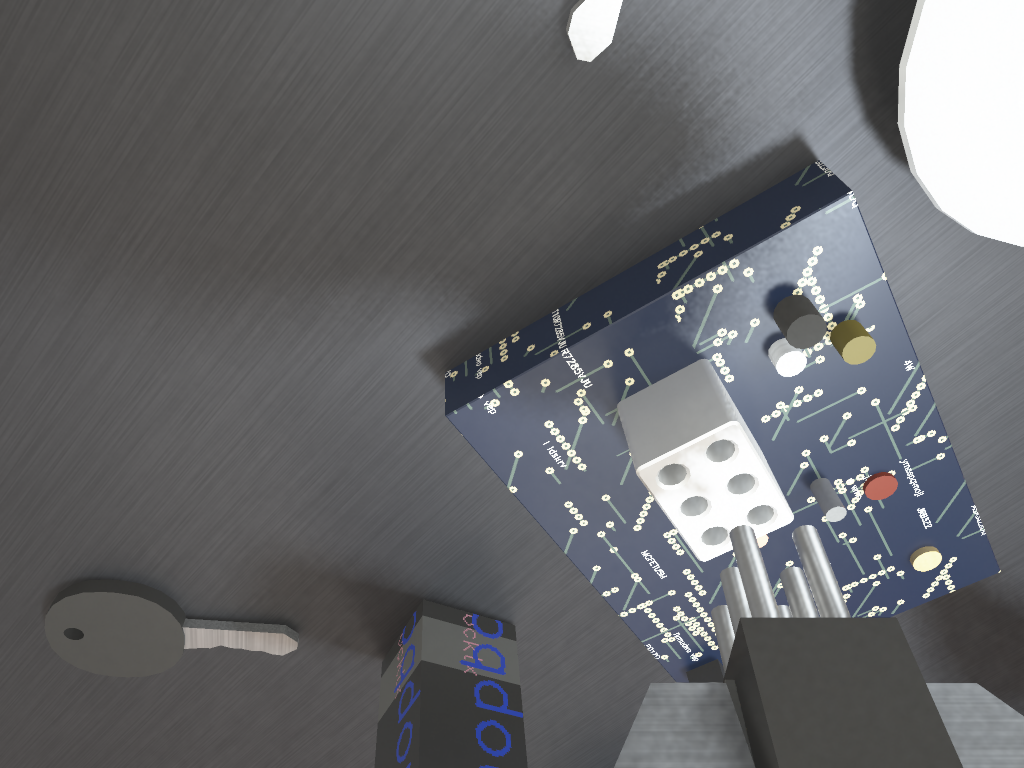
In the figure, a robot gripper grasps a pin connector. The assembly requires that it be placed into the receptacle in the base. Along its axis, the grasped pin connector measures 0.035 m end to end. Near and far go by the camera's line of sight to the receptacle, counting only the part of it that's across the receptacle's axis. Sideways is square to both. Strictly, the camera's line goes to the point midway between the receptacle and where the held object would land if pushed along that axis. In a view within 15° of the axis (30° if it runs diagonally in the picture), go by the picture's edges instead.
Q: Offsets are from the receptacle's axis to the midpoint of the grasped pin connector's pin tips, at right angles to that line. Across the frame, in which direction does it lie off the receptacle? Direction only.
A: right

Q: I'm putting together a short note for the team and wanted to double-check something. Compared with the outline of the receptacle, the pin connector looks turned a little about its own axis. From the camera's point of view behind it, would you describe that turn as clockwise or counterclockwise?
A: Clockwise

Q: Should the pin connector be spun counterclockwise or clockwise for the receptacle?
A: Counterclockwise

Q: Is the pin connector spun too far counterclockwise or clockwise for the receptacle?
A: Clockwise

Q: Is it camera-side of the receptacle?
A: Yes.

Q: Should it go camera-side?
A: No.

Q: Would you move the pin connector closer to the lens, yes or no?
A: No

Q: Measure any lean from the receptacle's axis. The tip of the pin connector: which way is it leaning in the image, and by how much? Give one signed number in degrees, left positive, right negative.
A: -5°

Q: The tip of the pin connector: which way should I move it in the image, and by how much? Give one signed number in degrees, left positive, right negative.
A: 5°

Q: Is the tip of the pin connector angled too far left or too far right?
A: Too far right
